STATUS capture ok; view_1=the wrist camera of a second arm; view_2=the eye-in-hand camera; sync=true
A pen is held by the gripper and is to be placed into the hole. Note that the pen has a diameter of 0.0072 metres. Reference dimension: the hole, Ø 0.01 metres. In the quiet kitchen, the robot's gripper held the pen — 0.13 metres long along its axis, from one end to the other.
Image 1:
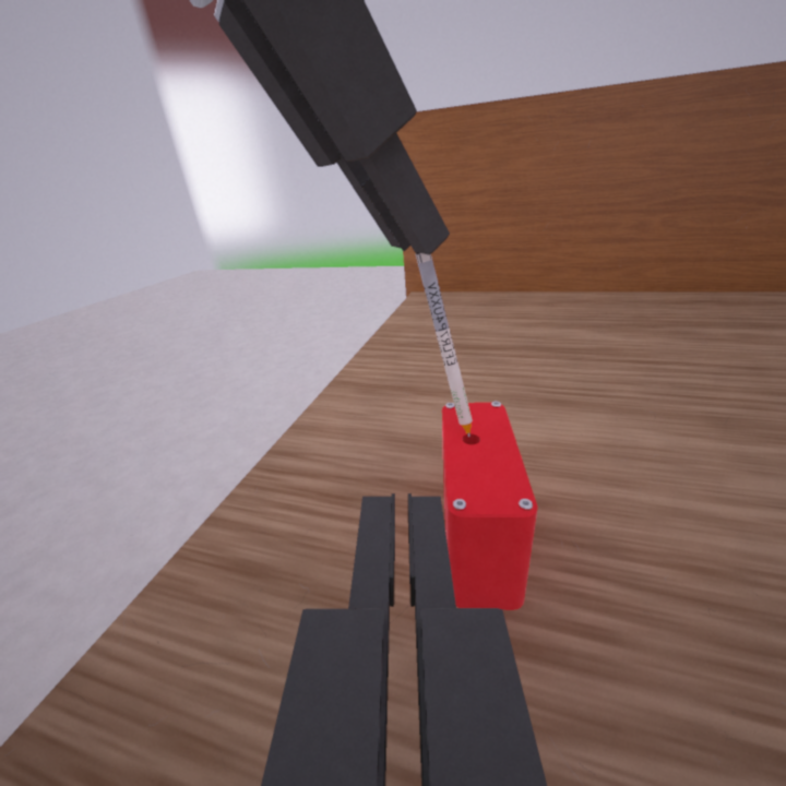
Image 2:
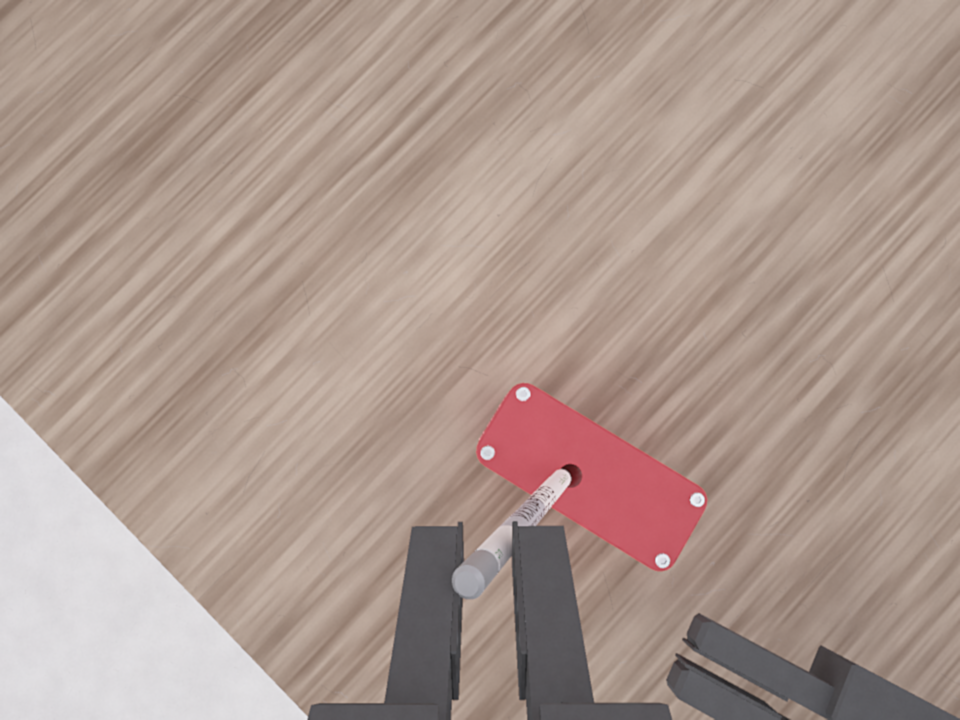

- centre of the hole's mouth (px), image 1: [471, 439]
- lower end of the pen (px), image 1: [469, 436]
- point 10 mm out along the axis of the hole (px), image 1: [471, 424]
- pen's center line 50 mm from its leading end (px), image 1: [447, 351]
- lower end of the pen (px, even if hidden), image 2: [565, 474]
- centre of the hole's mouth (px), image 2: [570, 475]
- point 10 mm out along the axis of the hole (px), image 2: [573, 478]
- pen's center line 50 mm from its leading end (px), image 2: [541, 500]
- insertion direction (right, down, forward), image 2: [0.01, 0.10, 1.00]
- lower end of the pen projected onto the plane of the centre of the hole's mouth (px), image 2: [564, 474]
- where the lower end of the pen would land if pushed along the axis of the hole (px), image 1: [469, 436]
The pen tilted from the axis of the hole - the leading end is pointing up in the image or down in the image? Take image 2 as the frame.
up
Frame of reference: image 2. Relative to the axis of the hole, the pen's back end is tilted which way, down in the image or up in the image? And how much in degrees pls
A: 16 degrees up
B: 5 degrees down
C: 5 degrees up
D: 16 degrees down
B
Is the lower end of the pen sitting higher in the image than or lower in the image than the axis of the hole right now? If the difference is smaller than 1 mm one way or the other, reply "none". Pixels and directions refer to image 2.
none
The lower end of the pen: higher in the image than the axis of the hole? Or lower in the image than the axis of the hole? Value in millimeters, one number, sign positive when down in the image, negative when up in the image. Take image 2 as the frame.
-0.5
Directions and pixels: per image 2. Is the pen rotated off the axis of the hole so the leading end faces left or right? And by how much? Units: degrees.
right, 16 degrees
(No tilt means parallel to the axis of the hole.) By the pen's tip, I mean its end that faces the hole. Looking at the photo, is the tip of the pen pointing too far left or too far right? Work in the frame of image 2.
It's pointing too far right.
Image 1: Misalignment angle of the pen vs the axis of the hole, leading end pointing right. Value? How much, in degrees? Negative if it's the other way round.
+14
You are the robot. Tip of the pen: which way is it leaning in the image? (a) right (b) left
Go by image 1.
a
